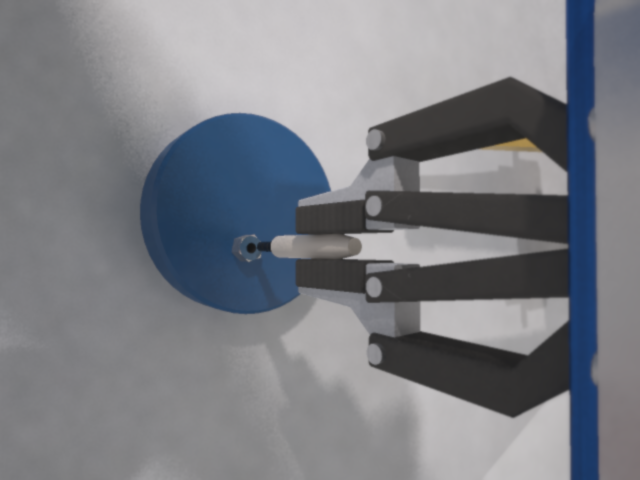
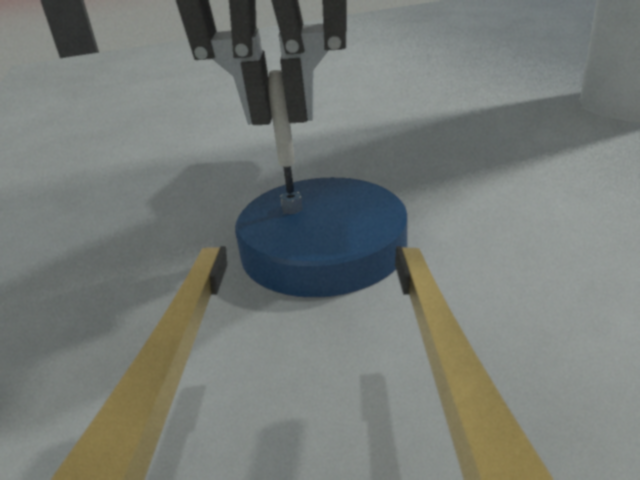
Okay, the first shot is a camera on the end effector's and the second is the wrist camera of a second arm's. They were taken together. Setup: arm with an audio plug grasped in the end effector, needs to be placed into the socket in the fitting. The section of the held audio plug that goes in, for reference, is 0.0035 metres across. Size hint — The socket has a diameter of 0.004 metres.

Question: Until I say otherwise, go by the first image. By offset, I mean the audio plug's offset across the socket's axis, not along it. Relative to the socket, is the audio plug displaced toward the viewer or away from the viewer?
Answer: Away from the viewer

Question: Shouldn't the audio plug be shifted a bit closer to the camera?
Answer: Yes

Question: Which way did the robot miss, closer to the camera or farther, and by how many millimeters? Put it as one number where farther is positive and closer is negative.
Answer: +2.1 mm
